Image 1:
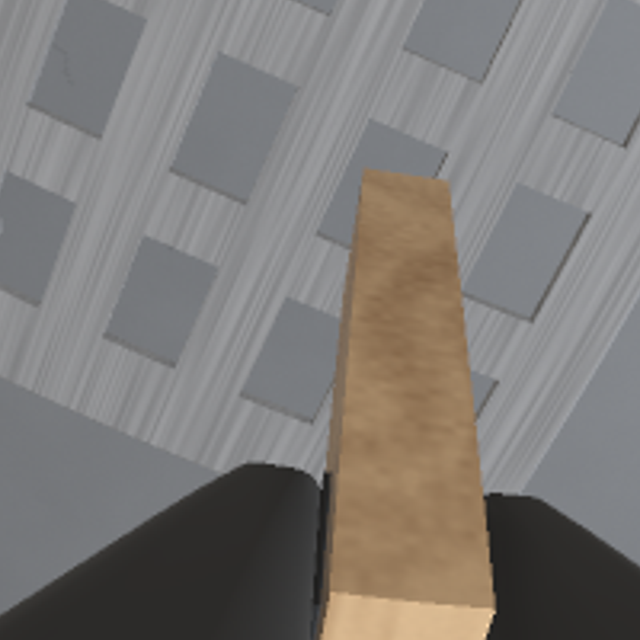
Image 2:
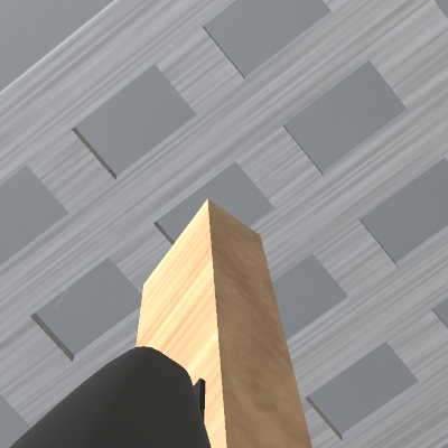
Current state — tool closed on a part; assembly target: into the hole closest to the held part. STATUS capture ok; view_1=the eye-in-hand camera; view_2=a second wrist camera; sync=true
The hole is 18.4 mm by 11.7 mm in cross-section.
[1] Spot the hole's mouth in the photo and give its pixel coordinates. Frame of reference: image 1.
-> (380, 194)
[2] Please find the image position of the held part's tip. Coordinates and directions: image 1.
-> (394, 237)
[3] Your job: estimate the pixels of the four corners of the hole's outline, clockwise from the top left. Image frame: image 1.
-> (369, 117), (449, 152), (392, 267), (314, 235)
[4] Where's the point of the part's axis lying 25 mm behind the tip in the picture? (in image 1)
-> (393, 351)
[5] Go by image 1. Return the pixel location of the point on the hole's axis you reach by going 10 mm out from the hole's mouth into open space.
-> (380, 221)
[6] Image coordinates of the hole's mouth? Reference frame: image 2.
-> (214, 217)
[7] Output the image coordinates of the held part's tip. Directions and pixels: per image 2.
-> (201, 259)
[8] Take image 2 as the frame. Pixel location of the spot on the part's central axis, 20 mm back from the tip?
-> (204, 321)
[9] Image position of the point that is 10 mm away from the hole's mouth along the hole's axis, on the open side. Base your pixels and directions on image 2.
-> (214, 242)
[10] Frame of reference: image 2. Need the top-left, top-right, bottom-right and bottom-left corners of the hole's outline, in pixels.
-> (153, 223), (235, 160), (277, 210), (194, 271)
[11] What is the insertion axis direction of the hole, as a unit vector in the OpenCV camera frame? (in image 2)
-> [0.00, -0.20, 0.98]
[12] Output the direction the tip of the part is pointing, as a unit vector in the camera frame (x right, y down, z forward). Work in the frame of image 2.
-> [-0.05, -0.13, 0.99]
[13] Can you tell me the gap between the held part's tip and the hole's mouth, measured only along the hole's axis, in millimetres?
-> 17
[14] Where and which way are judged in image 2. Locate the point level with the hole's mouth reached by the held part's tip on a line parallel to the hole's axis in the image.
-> (204, 215)
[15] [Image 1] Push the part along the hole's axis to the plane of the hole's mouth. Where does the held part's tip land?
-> (394, 191)
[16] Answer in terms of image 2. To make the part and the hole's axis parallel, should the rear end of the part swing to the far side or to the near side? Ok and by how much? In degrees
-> 4° to the far side
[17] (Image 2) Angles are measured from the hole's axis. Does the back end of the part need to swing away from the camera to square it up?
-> Yes
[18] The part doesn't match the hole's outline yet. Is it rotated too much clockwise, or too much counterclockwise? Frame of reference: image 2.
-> It's rotated too much counterclockwise.
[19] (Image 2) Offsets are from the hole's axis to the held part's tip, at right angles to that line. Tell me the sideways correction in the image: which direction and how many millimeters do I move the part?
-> Right, 2 mm
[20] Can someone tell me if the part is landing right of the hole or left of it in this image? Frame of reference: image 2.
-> It's landing left of it.
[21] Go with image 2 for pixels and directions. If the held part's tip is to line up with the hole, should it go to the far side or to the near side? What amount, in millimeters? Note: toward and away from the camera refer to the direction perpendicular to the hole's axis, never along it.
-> 0 mm
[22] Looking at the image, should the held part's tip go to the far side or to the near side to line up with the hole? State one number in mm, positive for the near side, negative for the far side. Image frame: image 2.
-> 0
